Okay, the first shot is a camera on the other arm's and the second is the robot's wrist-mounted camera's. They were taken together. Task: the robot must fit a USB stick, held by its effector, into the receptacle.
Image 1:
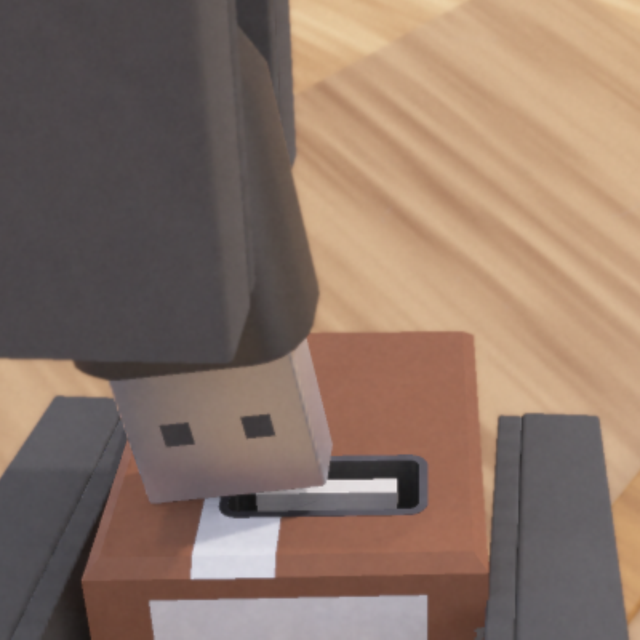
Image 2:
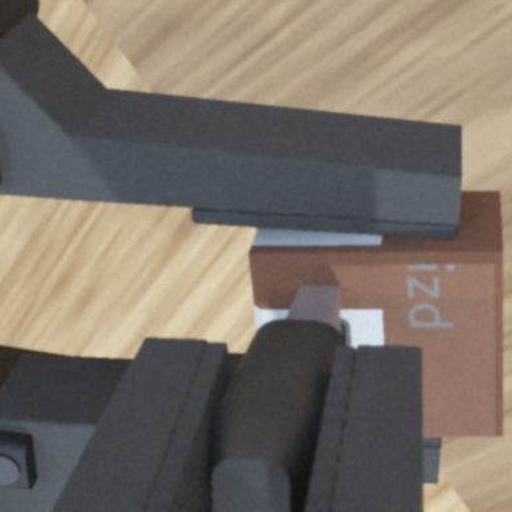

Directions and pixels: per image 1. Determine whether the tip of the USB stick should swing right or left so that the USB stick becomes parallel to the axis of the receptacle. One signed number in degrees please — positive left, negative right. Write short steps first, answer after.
Tip at [243, 474]
10 mm back along its center line: [207, 355]
If it were straight, that would be at [231, 350]
The difference has a component of 24.2 px left
At about 15.97 px/mm, that's 24.2 / 15.97 = 1.5 mm
Its tail end leans asin(1.5 / 10) = 9° that way, so its tip points right
So: 9
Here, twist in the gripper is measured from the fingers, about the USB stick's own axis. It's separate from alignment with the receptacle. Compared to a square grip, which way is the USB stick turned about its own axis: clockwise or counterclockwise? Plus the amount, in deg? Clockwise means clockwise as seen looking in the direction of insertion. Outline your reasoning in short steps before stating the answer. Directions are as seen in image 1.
Across its tip, its midline runs from [156, 483] to [330, 465]
Square in the fingers, that would run from [156, 484] to [330, 465]
So it's rolled about 0°
So: 0°
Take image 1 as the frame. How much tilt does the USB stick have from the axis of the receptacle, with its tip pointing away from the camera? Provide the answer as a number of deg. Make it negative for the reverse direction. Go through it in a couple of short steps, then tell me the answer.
If it were straight, the USB stick would be seen about 52° from end-on
It's seen about 52° from end-on
Its tail end leans 52 - 52 = 0°
So: 0
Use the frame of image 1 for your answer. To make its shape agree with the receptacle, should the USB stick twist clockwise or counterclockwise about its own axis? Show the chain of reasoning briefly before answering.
Across its tip, its midline runs from [156, 483] to [330, 465]
Matched to the receptacle, that would run from [155, 486] to [330, 463]
So it's rolled about 3° clockwise
So: Counterclockwise
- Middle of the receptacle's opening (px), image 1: [325, 485]
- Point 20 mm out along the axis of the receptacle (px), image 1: [312, 226]
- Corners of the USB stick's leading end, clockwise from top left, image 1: [163, 462], [333, 444], [326, 488], [149, 506]
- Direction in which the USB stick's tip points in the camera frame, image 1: [0.13, 0.85, 0.51]
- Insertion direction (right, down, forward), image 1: [-0.02, 0.88, 0.47]
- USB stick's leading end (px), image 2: [320, 333]
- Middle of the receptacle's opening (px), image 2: [325, 368]
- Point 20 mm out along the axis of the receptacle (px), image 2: [302, 487]
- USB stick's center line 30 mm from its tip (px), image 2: [262, 483]
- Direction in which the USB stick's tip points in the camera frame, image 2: [0.08, -0.30, 0.95]
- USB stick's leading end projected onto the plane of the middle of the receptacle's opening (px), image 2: [321, 328]
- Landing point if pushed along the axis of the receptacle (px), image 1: [244, 487]
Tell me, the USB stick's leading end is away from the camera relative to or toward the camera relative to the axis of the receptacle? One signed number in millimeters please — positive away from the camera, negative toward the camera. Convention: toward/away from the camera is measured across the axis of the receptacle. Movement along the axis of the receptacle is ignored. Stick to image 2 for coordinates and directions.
-5.4
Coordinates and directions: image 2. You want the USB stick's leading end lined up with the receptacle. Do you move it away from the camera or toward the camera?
Away
